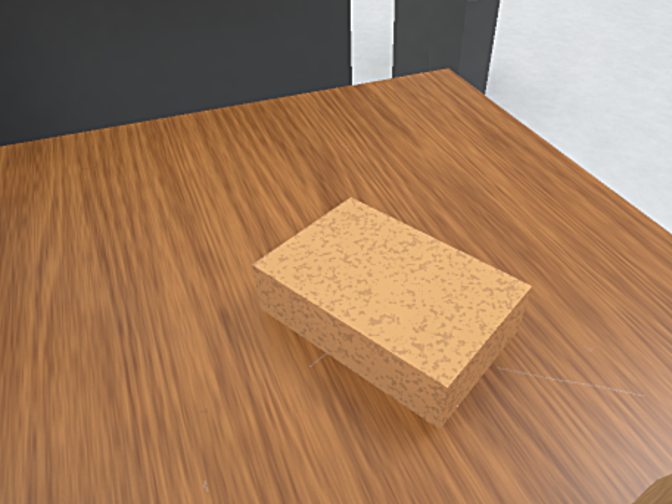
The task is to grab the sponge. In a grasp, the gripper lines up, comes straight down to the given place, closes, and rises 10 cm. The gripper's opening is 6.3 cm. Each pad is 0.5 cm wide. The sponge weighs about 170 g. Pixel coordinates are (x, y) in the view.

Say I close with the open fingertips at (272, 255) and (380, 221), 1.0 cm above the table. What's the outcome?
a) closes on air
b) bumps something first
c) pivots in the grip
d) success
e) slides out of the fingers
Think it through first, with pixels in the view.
Way in: clear.
The fingers overlap it by 1.9 cm from their tips.
They meet a corner or a slope.
That's too steep for friction to hold.
Answer: e
